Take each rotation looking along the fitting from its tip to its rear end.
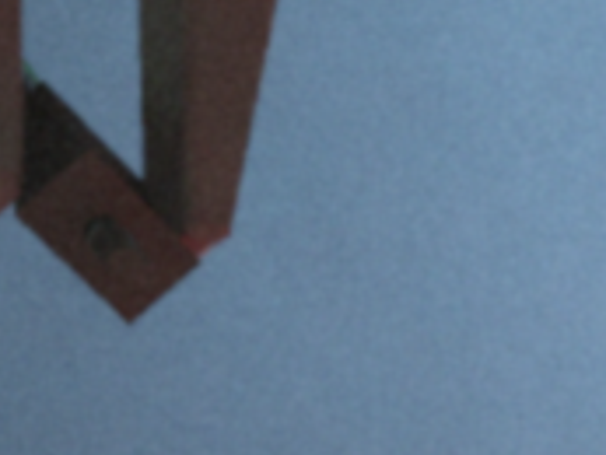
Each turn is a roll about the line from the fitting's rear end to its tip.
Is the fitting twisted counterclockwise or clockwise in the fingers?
Clockwise

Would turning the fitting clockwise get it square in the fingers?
No
